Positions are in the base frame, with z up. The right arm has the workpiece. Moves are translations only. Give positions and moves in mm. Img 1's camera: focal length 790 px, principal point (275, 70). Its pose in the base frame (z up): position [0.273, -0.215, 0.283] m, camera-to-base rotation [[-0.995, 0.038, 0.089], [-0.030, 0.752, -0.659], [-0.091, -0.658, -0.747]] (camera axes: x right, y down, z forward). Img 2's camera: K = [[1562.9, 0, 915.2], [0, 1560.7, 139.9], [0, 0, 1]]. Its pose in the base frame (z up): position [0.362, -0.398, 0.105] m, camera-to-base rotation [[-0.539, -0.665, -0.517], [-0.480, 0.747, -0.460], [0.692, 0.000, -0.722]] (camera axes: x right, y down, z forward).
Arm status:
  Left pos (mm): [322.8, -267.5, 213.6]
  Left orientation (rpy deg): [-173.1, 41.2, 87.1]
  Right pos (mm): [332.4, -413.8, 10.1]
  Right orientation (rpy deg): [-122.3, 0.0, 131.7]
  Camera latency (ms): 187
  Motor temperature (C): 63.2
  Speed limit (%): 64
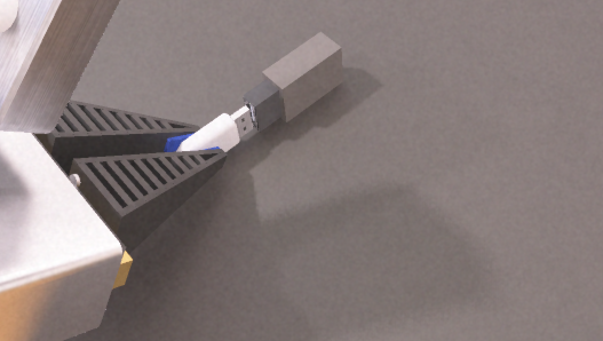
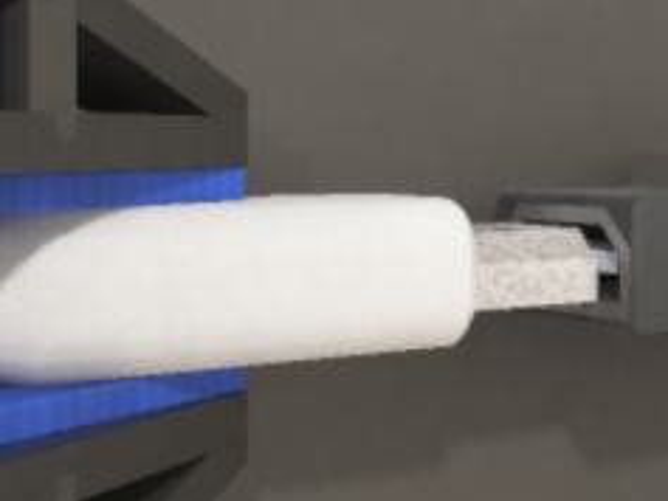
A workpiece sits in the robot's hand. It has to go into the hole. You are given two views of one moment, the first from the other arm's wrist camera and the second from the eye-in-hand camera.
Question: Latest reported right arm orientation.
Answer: [-122.3, 0.0, 131.7]
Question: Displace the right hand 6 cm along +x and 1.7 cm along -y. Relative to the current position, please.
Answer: [60.0, -17.0, 0.0]
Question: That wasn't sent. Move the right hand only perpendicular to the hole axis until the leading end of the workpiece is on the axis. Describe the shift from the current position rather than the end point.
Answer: [0.0, 0.0, 0.0]
